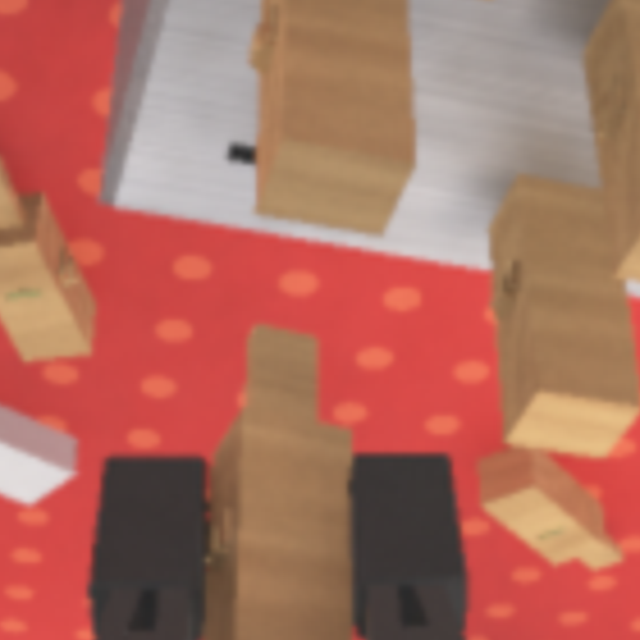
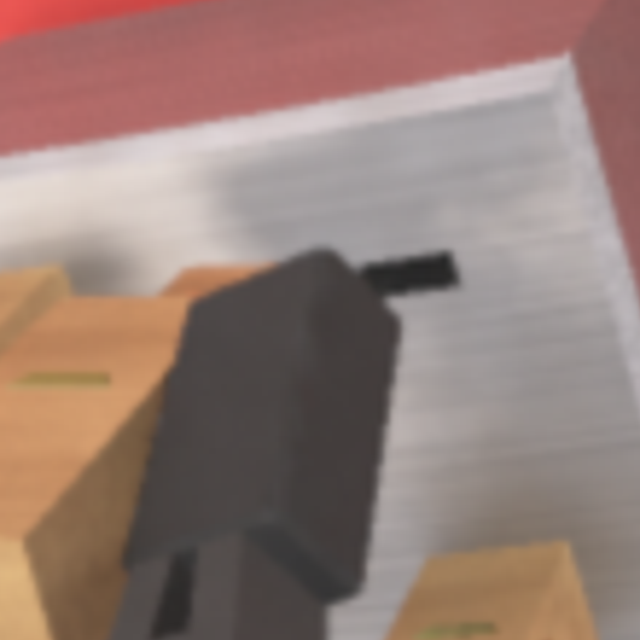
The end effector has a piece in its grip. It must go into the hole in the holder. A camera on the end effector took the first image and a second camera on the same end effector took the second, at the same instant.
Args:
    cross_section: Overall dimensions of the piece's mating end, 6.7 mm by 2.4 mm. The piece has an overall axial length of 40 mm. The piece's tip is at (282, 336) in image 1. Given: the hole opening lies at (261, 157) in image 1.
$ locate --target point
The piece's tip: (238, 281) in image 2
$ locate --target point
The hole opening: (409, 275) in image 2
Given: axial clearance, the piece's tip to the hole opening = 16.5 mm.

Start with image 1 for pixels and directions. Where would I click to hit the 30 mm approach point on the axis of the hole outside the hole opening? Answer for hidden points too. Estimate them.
(254, 399)
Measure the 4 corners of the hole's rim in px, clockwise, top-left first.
(231, 142), (298, 154), (291, 172), (224, 160)
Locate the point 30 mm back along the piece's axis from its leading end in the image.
(277, 601)
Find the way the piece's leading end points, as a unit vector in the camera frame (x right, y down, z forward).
[0.02, -0.80, 0.60]
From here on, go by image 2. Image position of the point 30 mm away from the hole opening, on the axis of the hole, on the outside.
(267, 486)
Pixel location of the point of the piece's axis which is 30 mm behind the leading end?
(36, 516)
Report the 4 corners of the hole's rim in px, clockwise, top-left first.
(356, 264), (451, 249), (462, 286), (368, 301)
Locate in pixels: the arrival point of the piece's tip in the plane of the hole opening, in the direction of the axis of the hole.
(319, 184)
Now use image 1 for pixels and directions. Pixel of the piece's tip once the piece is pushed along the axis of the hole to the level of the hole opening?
(284, 211)
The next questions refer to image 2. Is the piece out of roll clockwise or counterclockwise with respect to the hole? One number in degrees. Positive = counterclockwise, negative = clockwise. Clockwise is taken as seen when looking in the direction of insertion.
-6
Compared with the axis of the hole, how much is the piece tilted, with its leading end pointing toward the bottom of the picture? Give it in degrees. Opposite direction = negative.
0
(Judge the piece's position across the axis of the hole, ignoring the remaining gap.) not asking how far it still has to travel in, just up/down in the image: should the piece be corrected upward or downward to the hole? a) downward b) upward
a
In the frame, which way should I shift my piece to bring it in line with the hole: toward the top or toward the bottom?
bottom
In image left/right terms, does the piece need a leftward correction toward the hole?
No
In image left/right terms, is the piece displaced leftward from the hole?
Yes
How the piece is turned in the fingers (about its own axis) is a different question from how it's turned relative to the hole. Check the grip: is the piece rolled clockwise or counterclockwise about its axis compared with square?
clockwise
